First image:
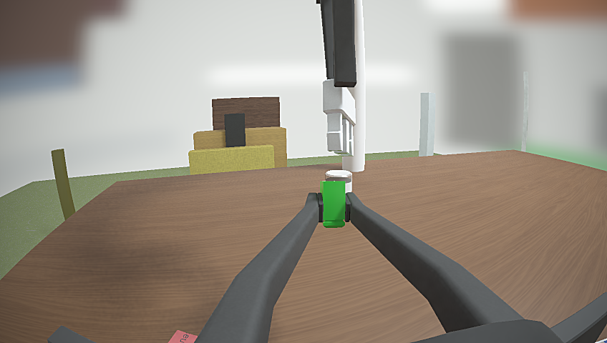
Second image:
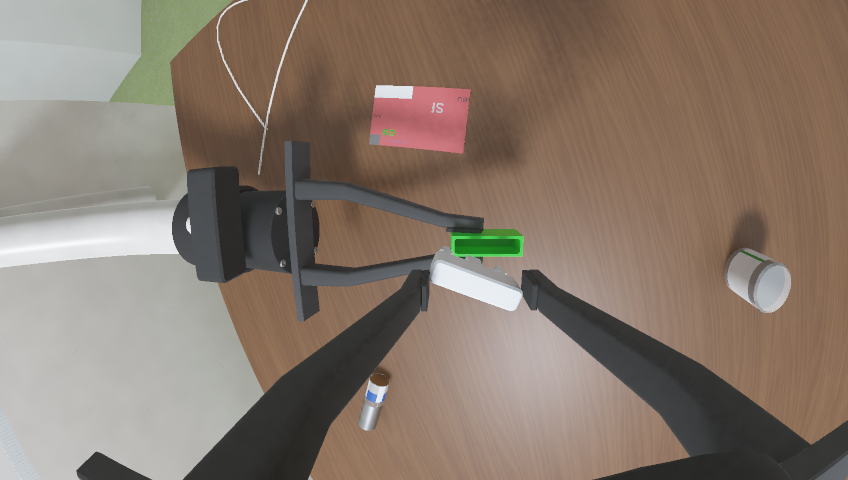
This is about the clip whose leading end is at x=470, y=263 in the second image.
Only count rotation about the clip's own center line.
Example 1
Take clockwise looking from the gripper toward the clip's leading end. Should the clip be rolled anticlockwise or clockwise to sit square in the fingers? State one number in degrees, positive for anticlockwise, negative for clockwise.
21
